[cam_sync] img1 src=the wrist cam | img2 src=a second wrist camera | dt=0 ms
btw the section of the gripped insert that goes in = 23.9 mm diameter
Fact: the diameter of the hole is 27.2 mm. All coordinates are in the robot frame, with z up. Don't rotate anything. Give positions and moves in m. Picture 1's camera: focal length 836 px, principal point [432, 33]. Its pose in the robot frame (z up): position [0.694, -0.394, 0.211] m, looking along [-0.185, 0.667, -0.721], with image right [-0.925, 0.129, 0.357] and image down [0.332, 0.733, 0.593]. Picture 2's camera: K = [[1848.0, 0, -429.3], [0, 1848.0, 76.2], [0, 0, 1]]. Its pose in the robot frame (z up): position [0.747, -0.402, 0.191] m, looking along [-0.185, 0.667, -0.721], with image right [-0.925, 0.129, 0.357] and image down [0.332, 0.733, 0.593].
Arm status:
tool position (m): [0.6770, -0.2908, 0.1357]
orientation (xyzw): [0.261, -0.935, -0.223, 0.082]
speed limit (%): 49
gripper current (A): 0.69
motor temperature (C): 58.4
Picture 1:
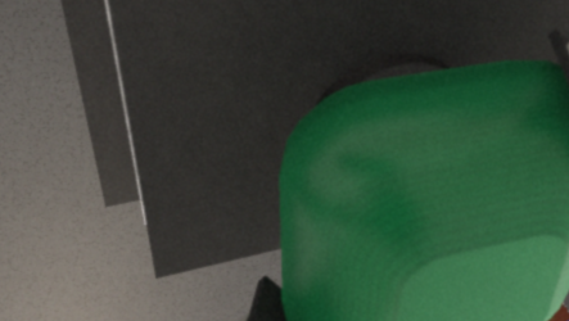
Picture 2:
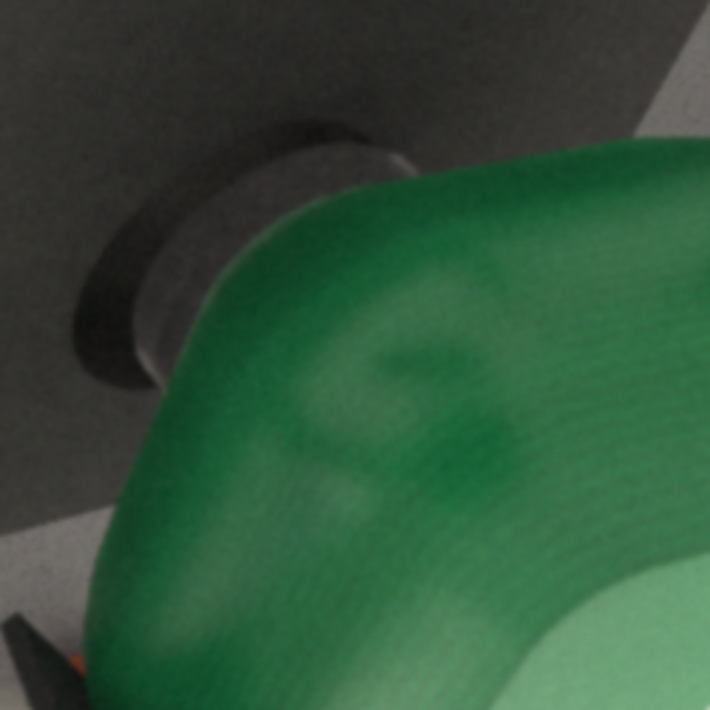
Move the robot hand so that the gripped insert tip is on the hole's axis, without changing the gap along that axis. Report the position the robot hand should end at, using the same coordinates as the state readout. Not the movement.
[0.6785, -0.2890, 0.1357]
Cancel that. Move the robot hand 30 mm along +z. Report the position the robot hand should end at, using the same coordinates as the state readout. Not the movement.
[0.6770, -0.2908, 0.1657]
